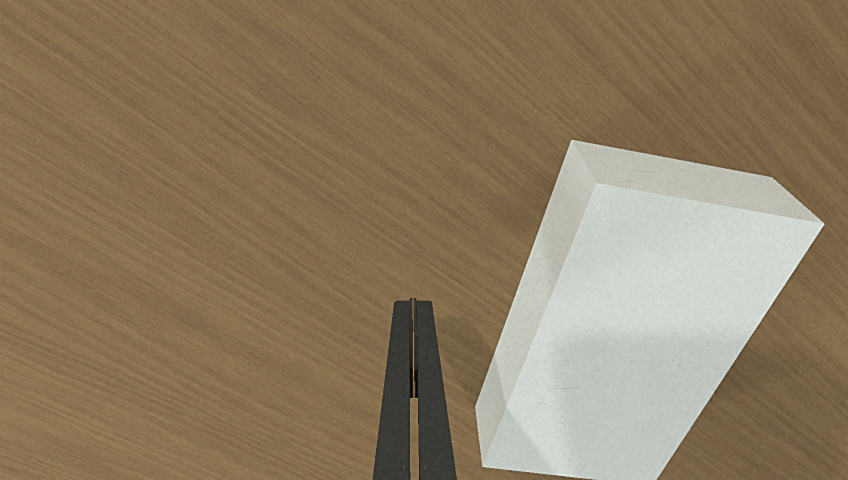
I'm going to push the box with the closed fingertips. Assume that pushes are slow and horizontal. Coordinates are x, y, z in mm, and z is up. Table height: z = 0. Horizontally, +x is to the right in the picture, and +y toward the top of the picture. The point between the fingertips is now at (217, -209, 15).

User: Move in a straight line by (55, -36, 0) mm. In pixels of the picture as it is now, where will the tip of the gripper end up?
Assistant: (626, 416)

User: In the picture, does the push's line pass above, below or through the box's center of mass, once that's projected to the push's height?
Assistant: Below it

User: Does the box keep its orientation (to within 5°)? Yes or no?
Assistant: No

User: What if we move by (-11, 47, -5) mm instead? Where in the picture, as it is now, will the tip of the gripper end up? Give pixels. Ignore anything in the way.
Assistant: (354, 105)

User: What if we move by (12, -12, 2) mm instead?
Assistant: (463, 356)

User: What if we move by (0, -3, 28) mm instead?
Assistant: (414, 420)

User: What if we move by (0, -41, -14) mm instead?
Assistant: (414, 393)

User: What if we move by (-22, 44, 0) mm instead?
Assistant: (293, 132)

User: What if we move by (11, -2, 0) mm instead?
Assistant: (462, 320)
